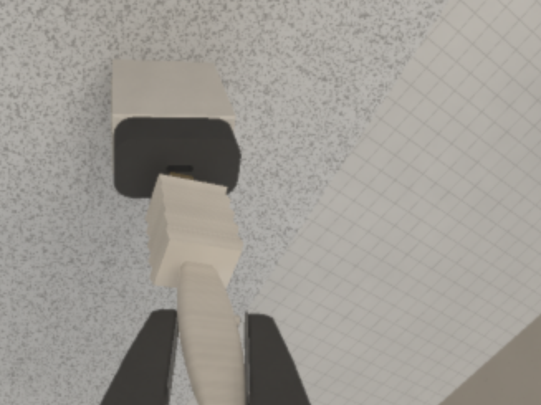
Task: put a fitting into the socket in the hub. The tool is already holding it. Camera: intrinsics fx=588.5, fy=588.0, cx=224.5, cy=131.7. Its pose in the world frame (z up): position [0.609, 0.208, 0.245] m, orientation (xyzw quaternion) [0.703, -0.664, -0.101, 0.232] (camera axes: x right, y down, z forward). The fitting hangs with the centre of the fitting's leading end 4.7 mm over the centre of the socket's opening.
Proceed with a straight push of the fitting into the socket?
No. Turn the fitting 13° counterclockwise, as seen from its tail end. Then slide it straight in.
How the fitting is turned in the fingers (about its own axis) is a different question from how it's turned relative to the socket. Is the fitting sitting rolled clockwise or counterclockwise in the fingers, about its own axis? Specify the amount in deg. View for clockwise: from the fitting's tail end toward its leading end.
clockwise, 16°
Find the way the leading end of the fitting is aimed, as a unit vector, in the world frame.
[0.02, 0.00, -1.00]
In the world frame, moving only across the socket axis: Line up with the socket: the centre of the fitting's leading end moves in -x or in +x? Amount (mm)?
+x, 0.3 mm
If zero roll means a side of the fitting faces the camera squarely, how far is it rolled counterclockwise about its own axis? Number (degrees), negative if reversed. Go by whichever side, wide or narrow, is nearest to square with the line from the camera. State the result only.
-25
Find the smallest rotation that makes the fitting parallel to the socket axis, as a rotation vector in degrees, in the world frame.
[0, 1, 0]
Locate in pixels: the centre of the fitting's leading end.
(181, 176)
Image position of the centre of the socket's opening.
(179, 168)
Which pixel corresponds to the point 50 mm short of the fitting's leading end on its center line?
(199, 280)
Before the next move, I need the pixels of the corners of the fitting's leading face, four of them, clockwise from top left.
(170, 172), (193, 176), (191, 181), (168, 177)
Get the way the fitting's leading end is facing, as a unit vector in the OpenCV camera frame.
[-0.16, -0.48, 0.86]
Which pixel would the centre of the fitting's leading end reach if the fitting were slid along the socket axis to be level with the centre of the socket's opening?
(179, 169)
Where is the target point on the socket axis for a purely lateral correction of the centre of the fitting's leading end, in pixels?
(181, 176)
